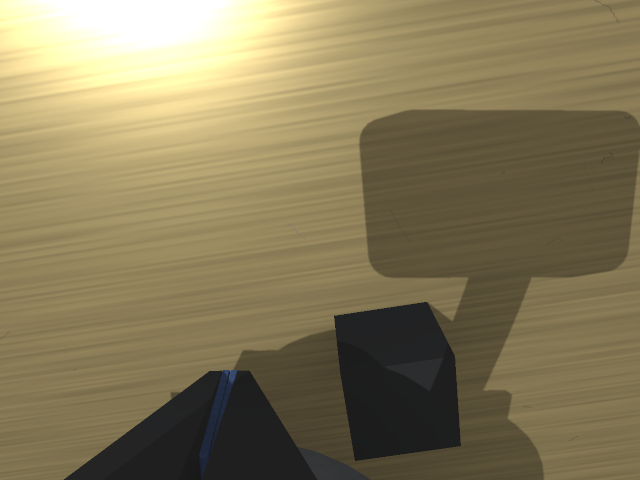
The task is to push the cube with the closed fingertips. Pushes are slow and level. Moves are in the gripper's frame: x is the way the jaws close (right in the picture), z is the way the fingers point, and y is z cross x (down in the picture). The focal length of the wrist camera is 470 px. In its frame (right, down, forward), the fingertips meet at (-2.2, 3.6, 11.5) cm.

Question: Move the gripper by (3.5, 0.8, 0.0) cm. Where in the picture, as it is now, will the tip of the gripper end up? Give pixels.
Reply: (374, 411)

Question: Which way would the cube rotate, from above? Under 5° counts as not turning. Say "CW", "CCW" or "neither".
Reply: CCW
